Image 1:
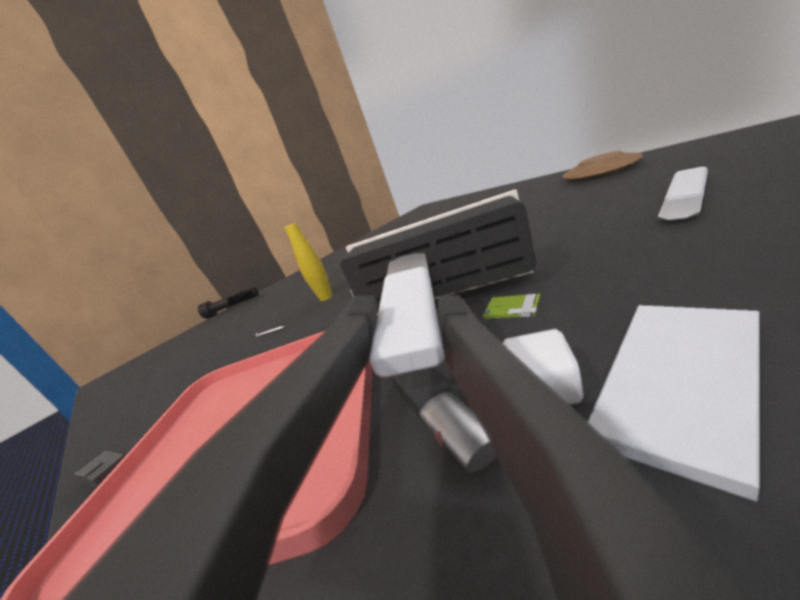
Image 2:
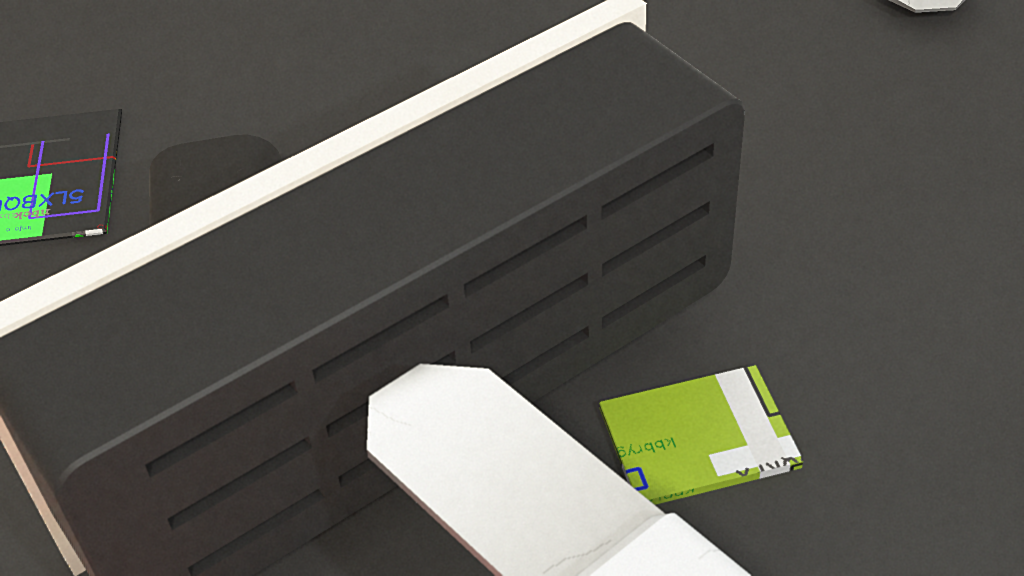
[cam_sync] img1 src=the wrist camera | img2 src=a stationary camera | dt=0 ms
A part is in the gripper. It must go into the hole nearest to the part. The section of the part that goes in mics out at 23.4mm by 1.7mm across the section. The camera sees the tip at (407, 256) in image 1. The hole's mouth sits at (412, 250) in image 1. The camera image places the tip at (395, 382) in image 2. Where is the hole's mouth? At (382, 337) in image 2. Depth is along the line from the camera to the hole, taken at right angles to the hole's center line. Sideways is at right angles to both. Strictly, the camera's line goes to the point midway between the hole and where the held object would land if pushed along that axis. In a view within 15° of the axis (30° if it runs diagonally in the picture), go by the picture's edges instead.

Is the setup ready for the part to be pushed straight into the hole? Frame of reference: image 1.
Not yet. Swing the part's back end 5° left and 4° to the far side, pivoting on its tip. Roll it 5° counterclockwise, as seen from its back end. Move the part 2 mm right and 2 mm to the near side. Then guide it straight in.

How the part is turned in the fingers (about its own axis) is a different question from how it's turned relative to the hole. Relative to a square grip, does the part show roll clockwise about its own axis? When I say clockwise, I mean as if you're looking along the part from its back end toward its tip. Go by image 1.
no
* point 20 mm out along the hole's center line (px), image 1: (409, 259)
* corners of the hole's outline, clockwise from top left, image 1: (394, 253), (429, 242), (430, 246), (396, 257)
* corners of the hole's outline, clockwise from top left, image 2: (312, 370), (447, 293), (449, 307), (315, 383)
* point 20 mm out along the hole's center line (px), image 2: (455, 418)
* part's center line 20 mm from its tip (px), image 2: (483, 458)
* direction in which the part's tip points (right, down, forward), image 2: [-0.68, -0.52, 0.52]
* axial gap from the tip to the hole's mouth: 8 mm
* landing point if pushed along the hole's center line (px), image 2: (366, 349)
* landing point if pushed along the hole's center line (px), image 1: (408, 252)
